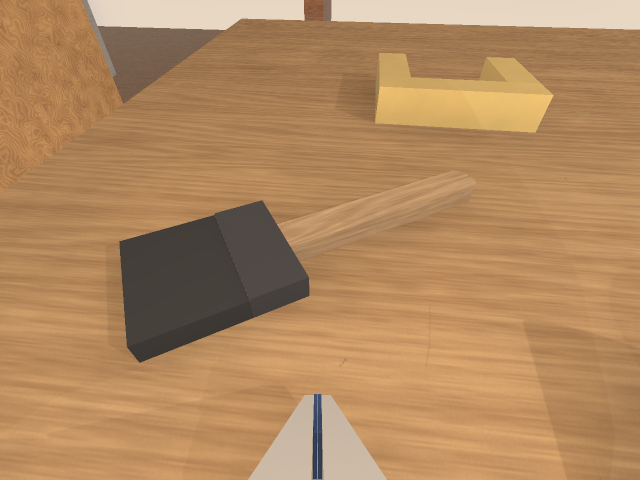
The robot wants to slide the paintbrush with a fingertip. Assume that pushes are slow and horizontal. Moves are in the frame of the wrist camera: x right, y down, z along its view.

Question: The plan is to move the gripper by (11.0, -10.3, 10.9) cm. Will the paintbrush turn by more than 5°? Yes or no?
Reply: No

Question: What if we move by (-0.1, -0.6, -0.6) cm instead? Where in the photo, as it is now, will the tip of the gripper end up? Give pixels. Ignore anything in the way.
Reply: (312, 405)
